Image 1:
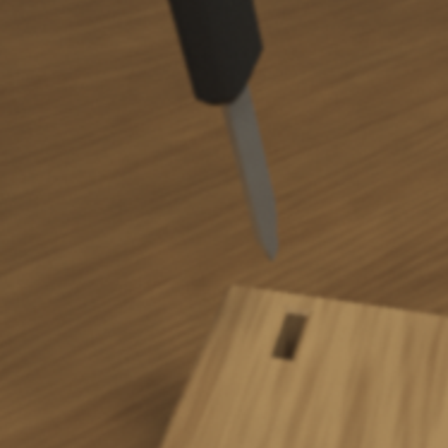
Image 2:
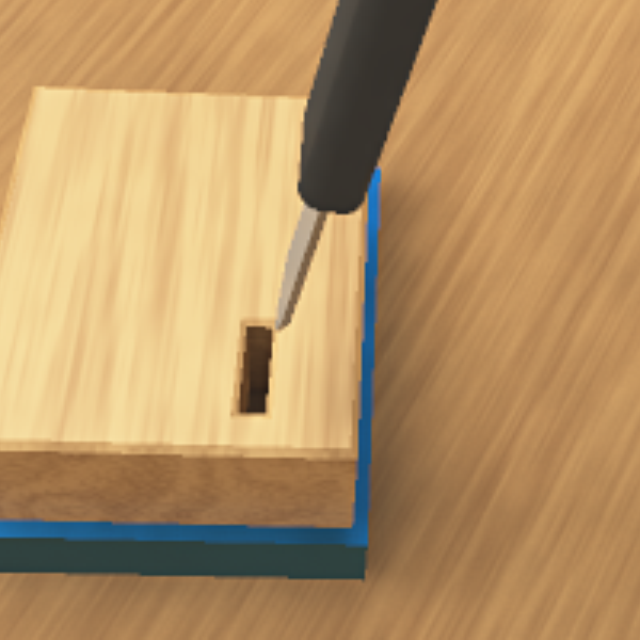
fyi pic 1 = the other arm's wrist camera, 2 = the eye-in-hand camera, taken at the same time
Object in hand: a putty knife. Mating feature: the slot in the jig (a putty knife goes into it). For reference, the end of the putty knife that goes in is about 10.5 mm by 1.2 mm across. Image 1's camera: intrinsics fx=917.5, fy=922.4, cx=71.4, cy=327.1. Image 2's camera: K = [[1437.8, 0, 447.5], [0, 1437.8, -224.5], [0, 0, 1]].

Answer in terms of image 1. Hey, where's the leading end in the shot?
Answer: [274, 255]
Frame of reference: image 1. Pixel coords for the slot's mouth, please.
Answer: [289, 332]
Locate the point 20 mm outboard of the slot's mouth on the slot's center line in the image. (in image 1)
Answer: [291, 250]
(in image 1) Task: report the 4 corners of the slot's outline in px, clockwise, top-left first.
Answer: [286, 309], [307, 312], [292, 357], [270, 353]
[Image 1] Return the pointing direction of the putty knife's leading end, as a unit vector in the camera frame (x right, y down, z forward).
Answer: [0.32, 0.71, 0.62]
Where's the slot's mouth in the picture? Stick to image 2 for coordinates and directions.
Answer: [256, 367]
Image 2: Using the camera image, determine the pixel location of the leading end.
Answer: [278, 319]
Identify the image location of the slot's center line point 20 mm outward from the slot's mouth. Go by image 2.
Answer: [254, 300]
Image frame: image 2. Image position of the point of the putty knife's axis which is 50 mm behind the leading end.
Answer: [353, 96]
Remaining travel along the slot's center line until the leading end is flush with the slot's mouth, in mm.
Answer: 17 mm
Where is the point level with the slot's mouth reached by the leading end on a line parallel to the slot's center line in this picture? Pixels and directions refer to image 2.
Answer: [278, 376]
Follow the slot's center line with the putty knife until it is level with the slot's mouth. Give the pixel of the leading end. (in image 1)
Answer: [273, 325]
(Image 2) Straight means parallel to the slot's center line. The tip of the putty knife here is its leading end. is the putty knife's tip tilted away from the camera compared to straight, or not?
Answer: no
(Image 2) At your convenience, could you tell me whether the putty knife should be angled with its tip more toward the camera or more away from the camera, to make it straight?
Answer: Away
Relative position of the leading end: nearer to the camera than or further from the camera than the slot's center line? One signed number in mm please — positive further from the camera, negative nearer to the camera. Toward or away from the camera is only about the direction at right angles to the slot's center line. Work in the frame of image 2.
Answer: -2
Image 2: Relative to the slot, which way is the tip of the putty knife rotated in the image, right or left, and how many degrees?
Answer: Left, 11 degrees
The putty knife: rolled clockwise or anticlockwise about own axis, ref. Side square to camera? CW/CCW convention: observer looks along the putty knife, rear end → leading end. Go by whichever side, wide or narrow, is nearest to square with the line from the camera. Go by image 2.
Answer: anticlockwise
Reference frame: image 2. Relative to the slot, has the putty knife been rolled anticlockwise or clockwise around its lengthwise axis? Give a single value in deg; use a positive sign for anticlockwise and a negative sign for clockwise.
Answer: 0
